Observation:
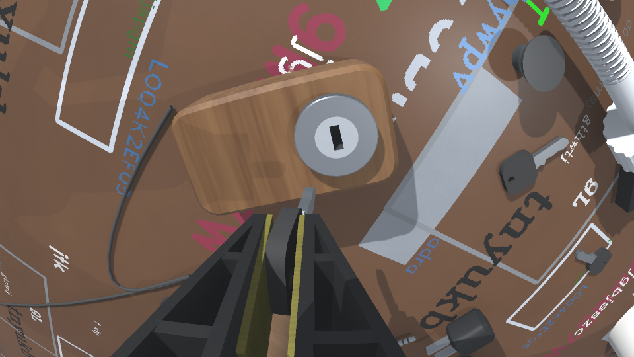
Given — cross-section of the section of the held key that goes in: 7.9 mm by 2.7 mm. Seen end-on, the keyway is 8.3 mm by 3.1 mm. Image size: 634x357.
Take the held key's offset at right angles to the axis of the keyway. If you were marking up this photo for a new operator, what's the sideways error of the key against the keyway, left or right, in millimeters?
Left, 8.6 mm

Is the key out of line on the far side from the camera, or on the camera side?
On the far side from the camera, 11.9 mm.

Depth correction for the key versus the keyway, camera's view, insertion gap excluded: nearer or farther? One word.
nearer

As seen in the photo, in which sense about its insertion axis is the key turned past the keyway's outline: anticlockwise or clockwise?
clockwise

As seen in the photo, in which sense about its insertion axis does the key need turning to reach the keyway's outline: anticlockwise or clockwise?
anticlockwise

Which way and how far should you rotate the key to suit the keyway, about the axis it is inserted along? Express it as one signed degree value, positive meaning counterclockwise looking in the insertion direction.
+13°

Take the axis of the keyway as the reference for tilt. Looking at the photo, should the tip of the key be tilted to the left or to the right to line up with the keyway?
To the left.

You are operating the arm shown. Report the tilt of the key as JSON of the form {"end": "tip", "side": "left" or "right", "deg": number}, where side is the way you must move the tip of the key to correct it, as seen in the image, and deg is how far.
{"end": "tip", "side": "left", "deg": 7}
